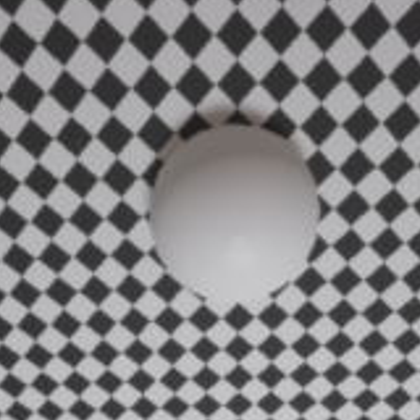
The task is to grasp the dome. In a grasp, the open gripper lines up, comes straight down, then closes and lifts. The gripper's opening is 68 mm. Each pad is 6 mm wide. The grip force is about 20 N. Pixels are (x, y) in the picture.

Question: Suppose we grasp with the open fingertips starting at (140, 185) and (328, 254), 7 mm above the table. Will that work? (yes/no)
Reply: yes
